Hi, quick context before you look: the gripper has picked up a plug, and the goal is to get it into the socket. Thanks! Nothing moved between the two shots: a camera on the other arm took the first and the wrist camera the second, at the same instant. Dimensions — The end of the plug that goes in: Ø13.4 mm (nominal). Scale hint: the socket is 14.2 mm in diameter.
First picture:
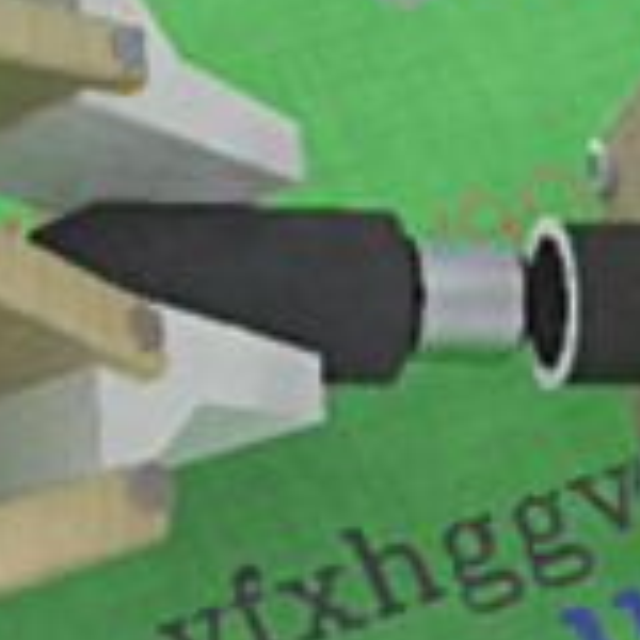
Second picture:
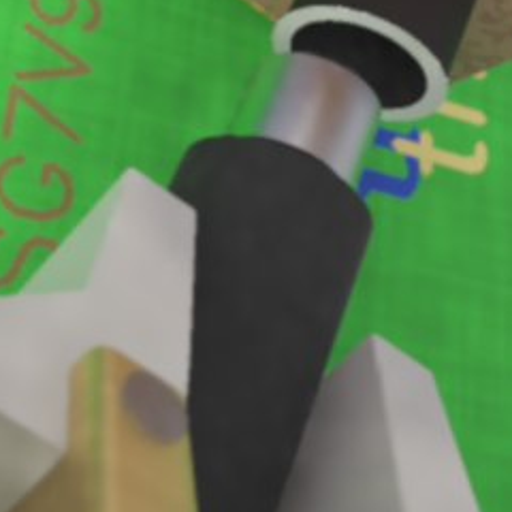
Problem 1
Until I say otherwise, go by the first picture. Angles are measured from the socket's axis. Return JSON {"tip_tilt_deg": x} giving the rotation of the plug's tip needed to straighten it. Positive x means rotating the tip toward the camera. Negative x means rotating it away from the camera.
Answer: {"tip_tilt_deg": 3}

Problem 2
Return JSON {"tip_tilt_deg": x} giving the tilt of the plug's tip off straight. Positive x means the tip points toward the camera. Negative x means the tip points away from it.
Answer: {"tip_tilt_deg": -3}

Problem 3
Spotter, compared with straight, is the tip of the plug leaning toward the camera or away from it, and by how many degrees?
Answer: Away from the camera, 3°

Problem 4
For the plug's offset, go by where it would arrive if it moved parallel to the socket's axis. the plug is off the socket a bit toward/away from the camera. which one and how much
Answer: away, 3.5 mm

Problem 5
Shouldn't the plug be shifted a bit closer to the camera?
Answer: Yes

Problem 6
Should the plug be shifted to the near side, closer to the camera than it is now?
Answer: Yes
